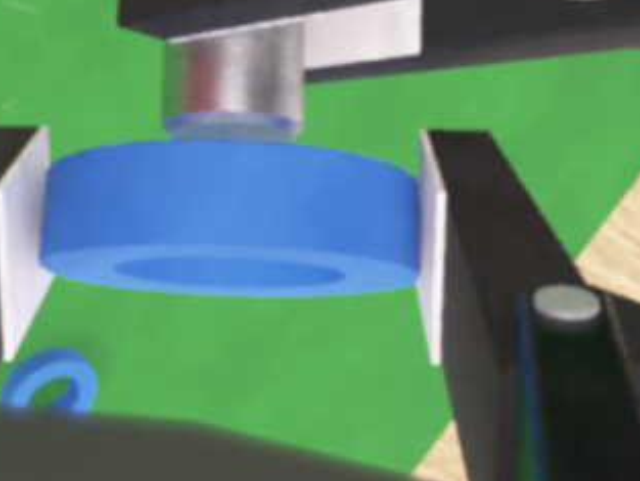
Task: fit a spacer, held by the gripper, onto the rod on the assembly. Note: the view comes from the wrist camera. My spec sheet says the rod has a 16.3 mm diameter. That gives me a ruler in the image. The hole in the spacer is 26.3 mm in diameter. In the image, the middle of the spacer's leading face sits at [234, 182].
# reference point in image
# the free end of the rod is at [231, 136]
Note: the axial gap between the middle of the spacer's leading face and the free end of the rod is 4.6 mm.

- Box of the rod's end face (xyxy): [169, 122, 294, 148]
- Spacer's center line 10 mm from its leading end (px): [230, 269]
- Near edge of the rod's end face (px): [232, 122]
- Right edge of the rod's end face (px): [294, 137]
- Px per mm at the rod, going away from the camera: 1.8
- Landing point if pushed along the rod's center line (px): [235, 143]
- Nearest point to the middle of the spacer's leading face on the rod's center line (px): [230, 176]
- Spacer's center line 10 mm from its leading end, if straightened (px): [232, 269]
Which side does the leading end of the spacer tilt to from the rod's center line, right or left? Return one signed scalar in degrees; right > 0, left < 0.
1.1
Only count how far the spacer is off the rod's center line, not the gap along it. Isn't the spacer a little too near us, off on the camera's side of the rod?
No
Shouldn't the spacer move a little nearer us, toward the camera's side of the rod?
Yes
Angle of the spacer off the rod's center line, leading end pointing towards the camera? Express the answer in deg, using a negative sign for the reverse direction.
-1.9
